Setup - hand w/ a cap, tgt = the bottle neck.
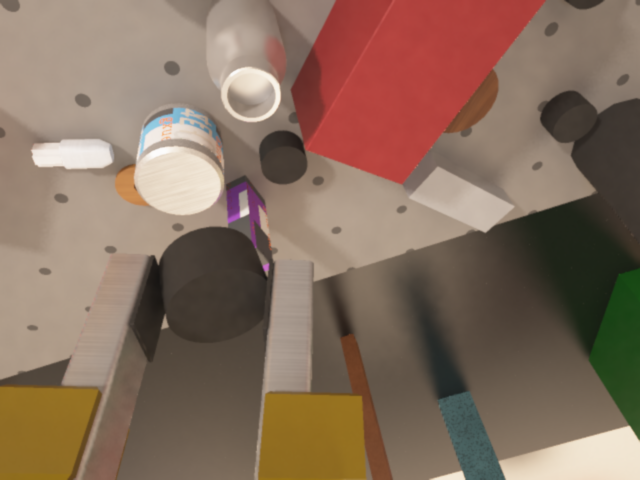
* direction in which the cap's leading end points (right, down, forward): [-0.36, -0.65, 0.68]
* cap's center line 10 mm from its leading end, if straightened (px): (209, 290)
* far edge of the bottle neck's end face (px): (252, 121)
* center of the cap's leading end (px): (209, 264)
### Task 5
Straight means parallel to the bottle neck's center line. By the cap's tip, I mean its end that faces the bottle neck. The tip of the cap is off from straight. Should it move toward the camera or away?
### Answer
toward
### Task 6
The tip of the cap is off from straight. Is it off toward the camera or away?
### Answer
away
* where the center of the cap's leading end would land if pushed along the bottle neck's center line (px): (207, 117)
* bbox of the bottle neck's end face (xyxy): [222, 69, 280, 121]
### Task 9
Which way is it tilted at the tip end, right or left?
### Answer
left
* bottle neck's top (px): (251, 96)
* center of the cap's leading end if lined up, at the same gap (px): (271, 238)
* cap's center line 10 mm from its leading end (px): (215, 287)
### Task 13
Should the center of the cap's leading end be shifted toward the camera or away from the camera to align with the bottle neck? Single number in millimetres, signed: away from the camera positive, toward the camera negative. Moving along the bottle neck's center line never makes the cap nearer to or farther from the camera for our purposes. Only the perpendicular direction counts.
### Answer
-9
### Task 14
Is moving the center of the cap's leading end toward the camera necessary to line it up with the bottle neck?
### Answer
yes
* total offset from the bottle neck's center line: 21 mm
